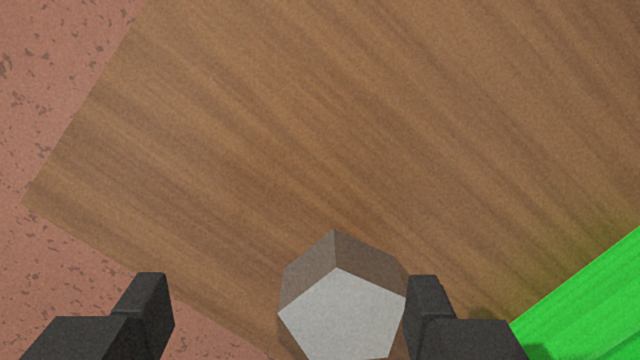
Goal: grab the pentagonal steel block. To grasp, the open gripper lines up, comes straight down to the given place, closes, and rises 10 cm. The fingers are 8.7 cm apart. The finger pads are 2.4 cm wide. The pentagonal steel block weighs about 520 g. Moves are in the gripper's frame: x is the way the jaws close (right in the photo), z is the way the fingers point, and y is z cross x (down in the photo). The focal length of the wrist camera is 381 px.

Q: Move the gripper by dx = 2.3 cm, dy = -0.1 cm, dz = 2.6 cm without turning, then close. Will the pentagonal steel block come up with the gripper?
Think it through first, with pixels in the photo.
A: Open fingertips: (245, 255) and (445, 257)
Their height above the table: 2.2 cm
Way in: clear.
The fingers overlap it by 0.9 cm from their tips.
They meet a corner or a slope.
That's too steep for friction to hold.
Answer: No
